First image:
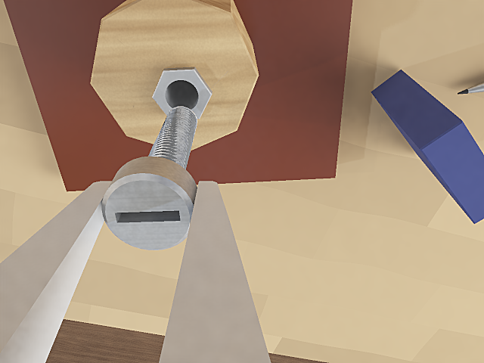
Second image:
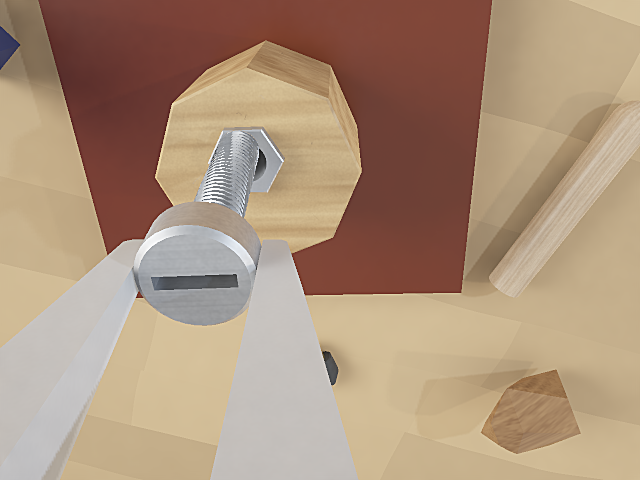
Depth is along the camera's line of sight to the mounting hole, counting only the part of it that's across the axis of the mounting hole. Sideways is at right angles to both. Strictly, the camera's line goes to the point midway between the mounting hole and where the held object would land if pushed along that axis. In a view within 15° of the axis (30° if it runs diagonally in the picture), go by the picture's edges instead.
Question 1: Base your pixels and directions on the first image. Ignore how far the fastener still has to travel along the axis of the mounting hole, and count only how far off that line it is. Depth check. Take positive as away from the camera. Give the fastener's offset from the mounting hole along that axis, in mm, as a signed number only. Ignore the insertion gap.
+6.5
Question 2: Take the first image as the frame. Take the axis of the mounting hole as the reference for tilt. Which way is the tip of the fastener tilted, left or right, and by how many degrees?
Right, 3 degrees
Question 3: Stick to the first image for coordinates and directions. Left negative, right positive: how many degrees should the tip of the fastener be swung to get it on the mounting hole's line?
-3°
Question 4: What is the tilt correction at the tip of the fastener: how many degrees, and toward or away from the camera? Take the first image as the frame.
2° toward the camera
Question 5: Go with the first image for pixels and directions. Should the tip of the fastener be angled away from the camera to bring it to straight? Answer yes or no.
no
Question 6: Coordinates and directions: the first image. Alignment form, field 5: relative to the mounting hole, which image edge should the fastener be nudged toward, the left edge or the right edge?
Left edge
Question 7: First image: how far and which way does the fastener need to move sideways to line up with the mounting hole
2.3 mm left
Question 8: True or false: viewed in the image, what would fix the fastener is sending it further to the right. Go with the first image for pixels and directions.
False
